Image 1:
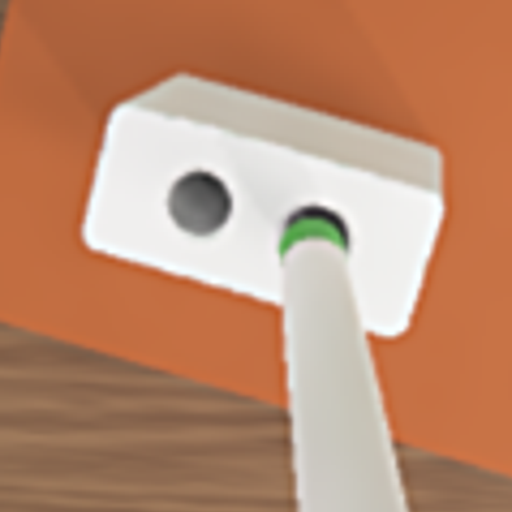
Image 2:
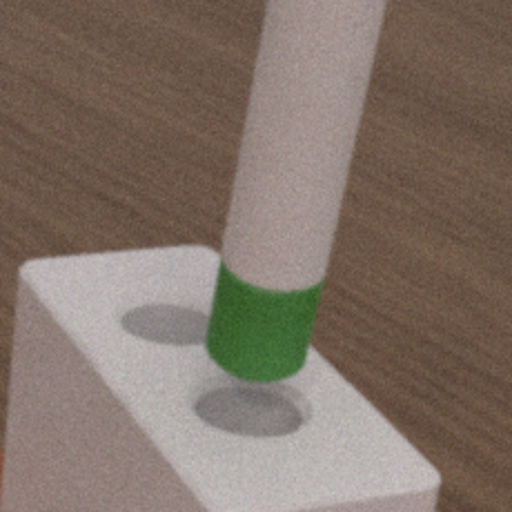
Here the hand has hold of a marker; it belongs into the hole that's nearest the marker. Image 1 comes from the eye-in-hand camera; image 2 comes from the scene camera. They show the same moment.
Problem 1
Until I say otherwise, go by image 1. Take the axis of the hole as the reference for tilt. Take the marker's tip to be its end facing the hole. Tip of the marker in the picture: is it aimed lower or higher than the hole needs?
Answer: higher

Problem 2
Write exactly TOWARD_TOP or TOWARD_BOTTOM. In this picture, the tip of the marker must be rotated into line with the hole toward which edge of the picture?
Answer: TOWARD_BOTTOM

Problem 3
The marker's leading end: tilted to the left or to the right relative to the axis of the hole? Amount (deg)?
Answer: Left, 8 degrees
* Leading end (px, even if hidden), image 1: (310, 248)
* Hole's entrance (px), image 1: (314, 239)
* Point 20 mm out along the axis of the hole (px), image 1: (304, 262)
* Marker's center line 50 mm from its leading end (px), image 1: (325, 339)
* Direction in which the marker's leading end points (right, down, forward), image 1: [0.00, -0.41, 0.91]
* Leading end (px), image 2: (254, 355)
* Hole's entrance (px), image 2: (249, 404)
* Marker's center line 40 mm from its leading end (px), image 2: (311, 75)
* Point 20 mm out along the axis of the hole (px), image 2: (269, 262)
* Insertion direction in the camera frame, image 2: [-0.11, 0.91, 0.40]
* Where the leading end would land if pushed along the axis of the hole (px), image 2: (247, 405)
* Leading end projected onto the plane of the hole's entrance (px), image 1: (314, 240)

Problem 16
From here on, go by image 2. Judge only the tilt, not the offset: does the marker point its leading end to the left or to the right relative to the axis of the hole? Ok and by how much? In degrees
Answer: Left, 3 degrees

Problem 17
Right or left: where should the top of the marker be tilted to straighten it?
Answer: left
